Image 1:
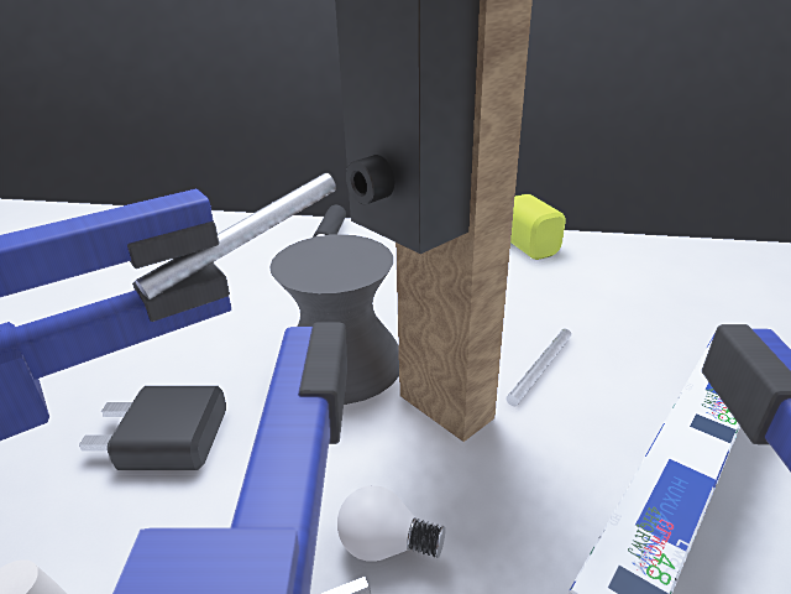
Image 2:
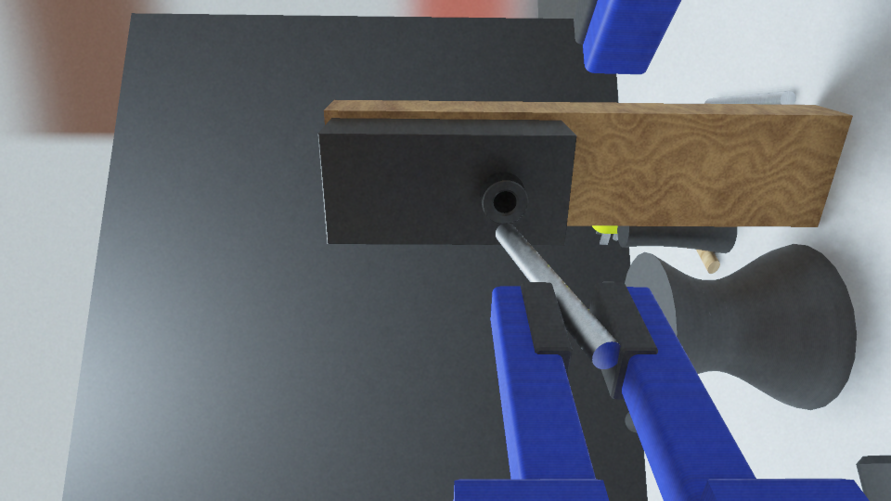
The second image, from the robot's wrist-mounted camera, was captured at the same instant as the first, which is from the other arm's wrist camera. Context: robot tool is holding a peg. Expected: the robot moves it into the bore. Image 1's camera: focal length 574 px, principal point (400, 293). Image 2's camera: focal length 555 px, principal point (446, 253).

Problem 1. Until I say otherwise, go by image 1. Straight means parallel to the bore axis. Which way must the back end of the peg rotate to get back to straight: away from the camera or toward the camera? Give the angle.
Toward the camera, 4°
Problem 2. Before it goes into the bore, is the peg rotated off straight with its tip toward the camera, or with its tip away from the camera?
It's rotated with its tip toward the camera.
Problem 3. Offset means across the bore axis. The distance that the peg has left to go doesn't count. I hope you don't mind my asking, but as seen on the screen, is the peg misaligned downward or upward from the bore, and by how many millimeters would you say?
Upward, 3.4 mm
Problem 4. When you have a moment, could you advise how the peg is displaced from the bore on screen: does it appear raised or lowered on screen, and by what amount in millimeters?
Raised, 3.4 mm
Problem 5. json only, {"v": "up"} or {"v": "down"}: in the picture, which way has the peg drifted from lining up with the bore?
{"v": "up"}
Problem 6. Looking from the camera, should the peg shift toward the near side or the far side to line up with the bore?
Near side
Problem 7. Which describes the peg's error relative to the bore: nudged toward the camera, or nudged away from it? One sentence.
It's nudged away from the camera.
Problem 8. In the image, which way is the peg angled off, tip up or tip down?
Tip up
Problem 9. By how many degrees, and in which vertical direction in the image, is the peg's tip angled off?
10° up
